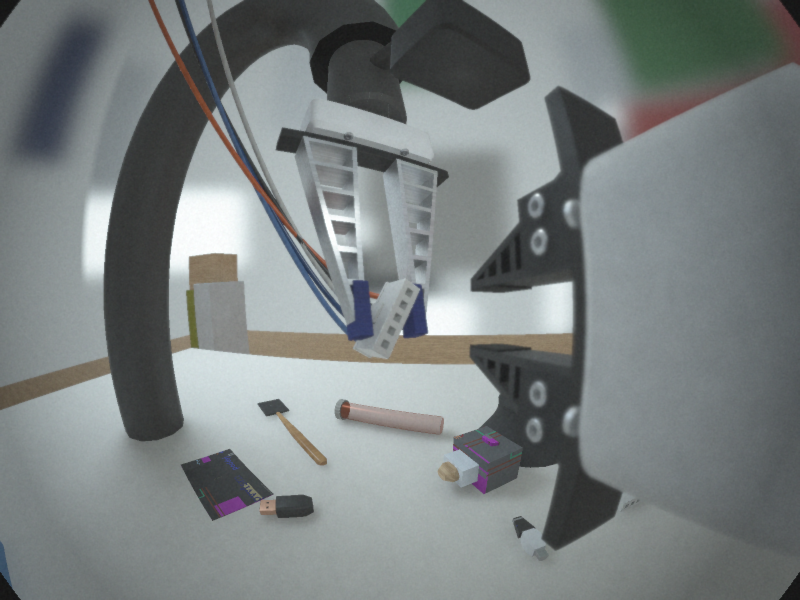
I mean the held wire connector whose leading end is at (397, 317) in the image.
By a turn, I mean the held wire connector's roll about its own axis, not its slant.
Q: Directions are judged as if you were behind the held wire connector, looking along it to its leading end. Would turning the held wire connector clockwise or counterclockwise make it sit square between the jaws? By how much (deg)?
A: 30° clockwise
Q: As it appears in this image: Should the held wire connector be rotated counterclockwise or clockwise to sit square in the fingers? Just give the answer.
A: Counterclockwise
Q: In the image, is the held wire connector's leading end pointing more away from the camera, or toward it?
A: Toward
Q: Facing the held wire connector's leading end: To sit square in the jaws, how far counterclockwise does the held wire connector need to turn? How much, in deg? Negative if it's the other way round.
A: 30
